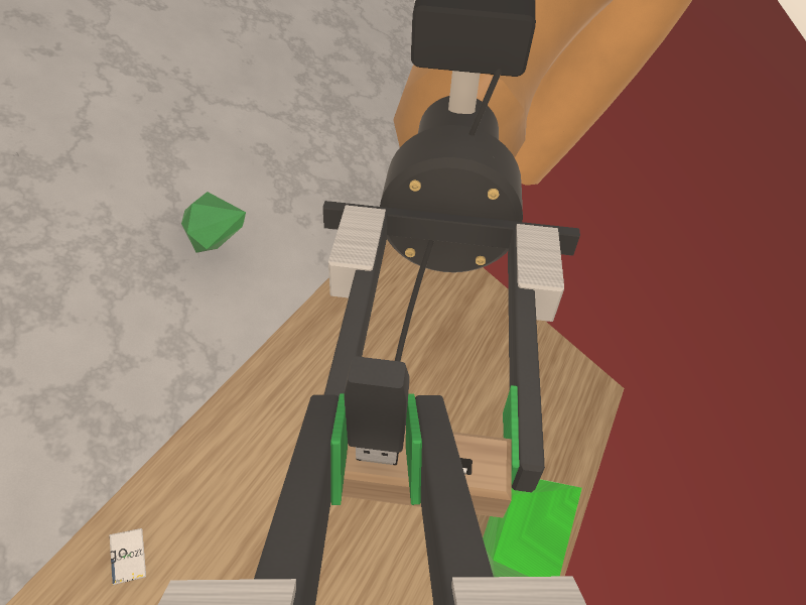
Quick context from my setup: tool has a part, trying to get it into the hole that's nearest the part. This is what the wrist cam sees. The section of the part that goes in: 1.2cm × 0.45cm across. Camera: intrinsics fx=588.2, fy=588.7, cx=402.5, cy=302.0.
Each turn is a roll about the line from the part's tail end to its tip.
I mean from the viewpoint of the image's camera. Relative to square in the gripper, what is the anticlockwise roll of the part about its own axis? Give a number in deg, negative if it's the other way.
-7.9
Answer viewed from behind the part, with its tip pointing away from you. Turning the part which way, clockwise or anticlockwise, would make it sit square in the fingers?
Anticlockwise
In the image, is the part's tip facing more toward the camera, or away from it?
Away
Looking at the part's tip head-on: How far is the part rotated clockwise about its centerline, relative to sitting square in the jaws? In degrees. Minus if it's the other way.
-7.9
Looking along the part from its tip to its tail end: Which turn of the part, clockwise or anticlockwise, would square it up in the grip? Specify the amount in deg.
Clockwise, 7.9°
